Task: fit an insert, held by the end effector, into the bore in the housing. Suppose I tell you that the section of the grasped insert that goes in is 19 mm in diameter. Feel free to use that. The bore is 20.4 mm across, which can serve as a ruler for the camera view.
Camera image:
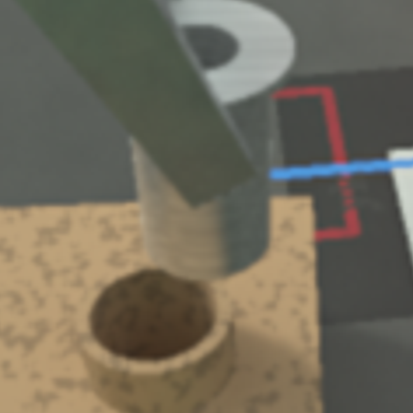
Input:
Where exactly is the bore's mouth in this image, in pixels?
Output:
(153,312)
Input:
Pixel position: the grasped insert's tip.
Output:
(207,235)
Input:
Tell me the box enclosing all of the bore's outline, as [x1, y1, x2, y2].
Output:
[89, 267, 218, 362]
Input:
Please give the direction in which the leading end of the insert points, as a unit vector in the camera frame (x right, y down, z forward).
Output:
[-0.01, 0.74, 0.68]
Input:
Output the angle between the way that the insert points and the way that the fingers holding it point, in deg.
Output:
24
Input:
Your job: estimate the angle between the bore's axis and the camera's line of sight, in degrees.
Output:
44
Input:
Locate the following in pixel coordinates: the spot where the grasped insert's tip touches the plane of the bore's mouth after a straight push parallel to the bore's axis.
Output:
(216,308)
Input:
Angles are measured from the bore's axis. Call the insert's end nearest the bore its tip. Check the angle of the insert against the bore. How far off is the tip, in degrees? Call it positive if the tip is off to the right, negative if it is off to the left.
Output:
-2°
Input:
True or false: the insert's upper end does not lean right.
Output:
false
